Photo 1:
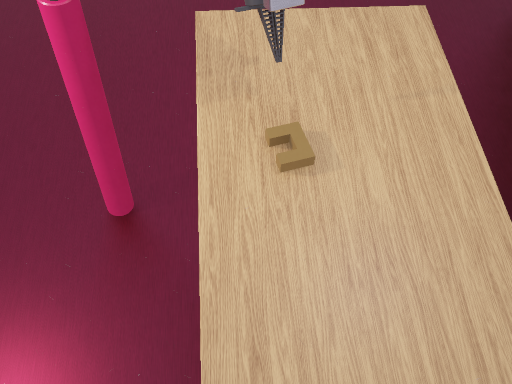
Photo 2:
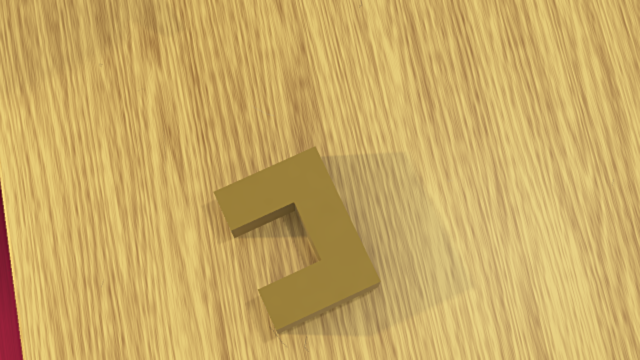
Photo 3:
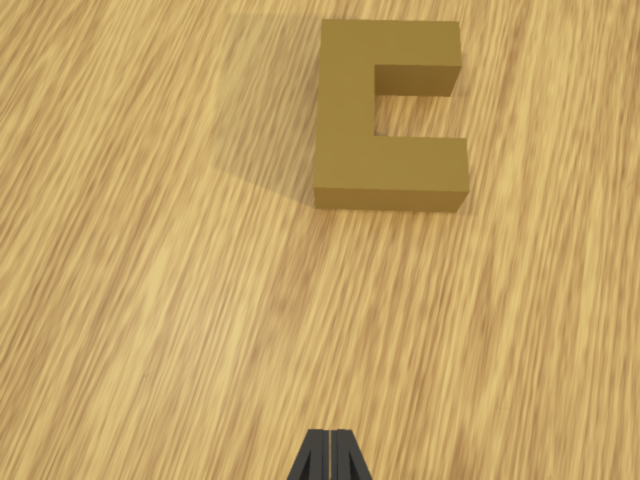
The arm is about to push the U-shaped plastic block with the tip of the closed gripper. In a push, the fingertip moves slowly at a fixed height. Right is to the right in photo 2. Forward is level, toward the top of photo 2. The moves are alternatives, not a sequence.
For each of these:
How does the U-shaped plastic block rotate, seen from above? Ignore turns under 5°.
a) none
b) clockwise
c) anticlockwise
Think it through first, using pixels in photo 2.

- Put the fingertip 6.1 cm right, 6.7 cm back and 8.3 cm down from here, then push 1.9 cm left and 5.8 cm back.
Center of mass: [303, 236]
Path: [337, 134] to [304, 231]
Looking along the push, its line passes 0.1 cm right of the center of mass.
The fingertip meets that side 47° from head-on, so it slides along it, and the force ends up right of the center of mass.
That turns it counterclockwise.
Answer: c

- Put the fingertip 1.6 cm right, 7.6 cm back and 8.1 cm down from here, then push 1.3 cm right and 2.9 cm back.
Center of mass: [303, 236]
Path: [261, 148] to [283, 196]
The line of the push goes through the center of mass.
That leaves almost no lever to turn it.
Answer: a

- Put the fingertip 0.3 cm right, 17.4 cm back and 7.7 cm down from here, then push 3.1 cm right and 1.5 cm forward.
Center of mass: [303, 236]
Path: [234, 315] to [290, 289]
Looking along the push, its line passes 2.4 cm right of the center of mass.
Pushing on the right turns it counterclockwise.
Answer: c

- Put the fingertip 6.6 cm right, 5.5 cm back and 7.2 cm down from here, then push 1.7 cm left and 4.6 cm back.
Center of mass: [303, 236]
Path: [346, 110] to [316, 186]
Looking along the push, its line passes 0.3 cm right of the center of mass.
The fingertip meets that side 44° from head-on, so it slides along it, and the force ends up right of the center of mass.
That turns it counterclockwise.
Answer: c

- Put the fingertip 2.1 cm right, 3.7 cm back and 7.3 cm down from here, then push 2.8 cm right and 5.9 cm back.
Center of mass: [303, 236]
Path: [270, 80] to [316, 178]
Looking along the push, its line passes 2.1 cm left of the center of mass.
Pushing on the left turns it clockwise.
Answer: b

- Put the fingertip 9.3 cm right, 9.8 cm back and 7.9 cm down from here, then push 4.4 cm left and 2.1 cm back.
Center of mass: [303, 236]
Path: [393, 183] to [317, 218]
Looking along the push, its line passes 0.7 cm right of the center of mass.
Pushing on the right turns it counterclockwise.
Answer: c
